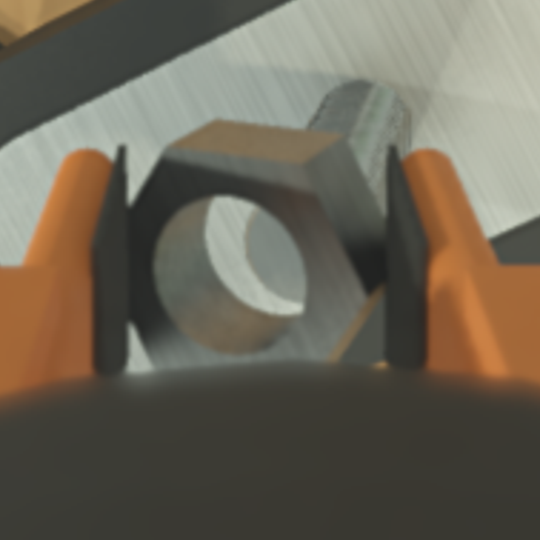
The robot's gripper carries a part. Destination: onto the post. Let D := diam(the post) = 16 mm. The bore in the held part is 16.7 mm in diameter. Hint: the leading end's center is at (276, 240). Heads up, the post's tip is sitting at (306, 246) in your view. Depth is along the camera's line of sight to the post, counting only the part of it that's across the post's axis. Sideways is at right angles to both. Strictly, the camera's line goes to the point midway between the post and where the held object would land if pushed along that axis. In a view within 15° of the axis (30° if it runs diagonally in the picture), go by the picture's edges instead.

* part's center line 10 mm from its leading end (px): (242, 266)
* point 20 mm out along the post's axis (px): (280, 299)
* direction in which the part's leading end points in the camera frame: [0.37, -0.15, 0.92]
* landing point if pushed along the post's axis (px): (305, 186)
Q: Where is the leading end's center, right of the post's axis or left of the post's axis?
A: left
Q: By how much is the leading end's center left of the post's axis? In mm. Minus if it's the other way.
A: 3.4
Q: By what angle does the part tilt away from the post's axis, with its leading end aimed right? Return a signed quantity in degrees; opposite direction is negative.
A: 10
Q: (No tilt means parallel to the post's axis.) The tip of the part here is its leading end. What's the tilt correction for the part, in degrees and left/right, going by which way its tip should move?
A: 10° left
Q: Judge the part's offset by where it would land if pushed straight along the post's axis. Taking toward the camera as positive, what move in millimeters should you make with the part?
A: -6.7 mm
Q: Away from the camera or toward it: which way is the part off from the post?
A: toward
